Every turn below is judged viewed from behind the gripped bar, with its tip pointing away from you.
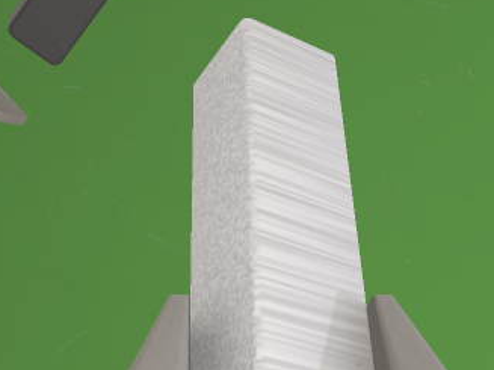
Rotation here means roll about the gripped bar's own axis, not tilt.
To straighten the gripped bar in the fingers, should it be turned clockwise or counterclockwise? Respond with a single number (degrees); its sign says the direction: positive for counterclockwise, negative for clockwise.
29
